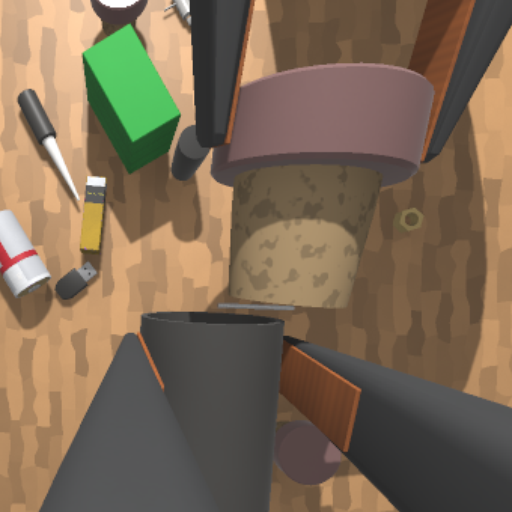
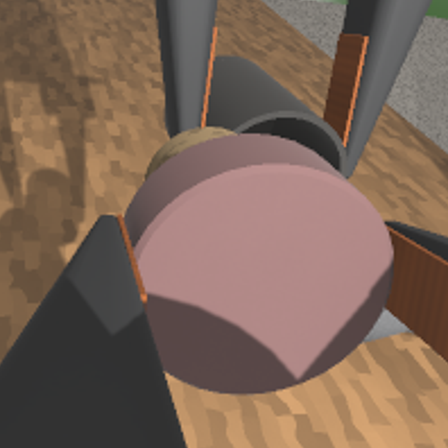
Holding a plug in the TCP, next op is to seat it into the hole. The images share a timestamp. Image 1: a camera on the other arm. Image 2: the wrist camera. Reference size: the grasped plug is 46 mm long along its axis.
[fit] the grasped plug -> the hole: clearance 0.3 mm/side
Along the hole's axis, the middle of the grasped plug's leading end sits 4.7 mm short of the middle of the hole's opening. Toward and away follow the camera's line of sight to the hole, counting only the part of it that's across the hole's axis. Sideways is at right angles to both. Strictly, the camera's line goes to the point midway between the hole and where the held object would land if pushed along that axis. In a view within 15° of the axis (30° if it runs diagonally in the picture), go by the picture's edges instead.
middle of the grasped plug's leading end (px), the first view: [284, 300]
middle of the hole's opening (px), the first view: [209, 317]
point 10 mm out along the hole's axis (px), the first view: [211, 277]
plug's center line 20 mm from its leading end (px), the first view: [297, 218]
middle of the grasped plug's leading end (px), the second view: [203, 184]
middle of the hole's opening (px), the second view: [274, 180]
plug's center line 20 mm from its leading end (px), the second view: [223, 223]
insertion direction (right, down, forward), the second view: [-0.06, -0.46, 0.88]
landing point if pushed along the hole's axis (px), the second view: [198, 175]
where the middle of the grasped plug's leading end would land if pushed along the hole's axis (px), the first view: [282, 318]

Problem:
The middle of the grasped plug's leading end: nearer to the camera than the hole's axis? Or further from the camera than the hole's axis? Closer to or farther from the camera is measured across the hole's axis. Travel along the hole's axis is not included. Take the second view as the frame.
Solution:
nearer

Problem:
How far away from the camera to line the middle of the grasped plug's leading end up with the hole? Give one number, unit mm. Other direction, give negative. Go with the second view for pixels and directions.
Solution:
12.3

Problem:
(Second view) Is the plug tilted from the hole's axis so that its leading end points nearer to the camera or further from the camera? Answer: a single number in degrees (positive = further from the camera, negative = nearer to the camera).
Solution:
4.3

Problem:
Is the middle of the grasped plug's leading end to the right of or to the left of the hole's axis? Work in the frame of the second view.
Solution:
left

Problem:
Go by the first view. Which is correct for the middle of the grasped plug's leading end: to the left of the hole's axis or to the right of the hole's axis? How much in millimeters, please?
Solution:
17.4 mm right

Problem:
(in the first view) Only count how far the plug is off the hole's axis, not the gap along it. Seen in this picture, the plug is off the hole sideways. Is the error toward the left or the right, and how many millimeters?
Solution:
Toward the right, 17.4 mm
